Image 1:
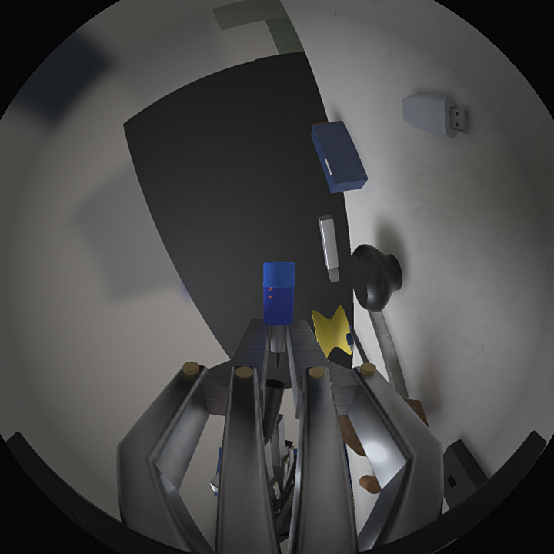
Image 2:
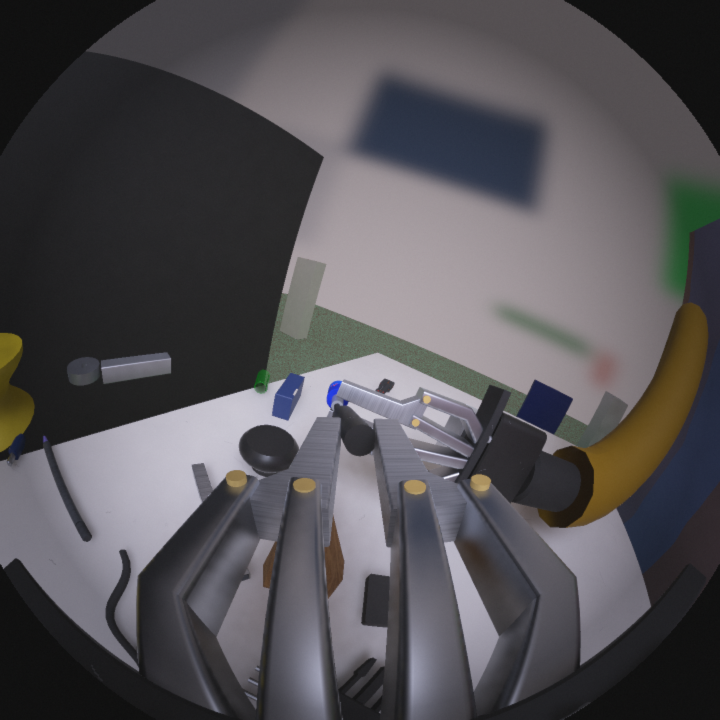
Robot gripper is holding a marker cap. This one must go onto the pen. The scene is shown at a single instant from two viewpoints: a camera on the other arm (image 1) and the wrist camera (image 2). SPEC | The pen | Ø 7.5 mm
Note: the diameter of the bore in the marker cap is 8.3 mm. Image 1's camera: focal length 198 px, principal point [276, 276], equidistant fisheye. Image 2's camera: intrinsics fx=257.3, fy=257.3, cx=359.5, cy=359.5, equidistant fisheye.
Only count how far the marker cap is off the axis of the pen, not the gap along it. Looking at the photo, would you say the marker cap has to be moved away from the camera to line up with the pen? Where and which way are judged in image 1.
Yes

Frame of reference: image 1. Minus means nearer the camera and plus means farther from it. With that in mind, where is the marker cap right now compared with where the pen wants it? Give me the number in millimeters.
-3 mm

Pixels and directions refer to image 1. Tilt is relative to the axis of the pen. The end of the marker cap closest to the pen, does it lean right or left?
It leans right.

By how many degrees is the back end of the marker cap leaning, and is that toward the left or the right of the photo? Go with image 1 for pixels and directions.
9.1°, toward the left.

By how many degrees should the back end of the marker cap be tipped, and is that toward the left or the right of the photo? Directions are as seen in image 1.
9.1°, toward the right.

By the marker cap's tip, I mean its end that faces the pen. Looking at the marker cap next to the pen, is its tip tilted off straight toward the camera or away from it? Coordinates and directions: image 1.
Its tip is tilted off away from the camera.

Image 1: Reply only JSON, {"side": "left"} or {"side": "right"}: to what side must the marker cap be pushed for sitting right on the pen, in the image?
{"side": "right"}

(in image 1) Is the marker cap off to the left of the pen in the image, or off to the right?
It's off to the left.
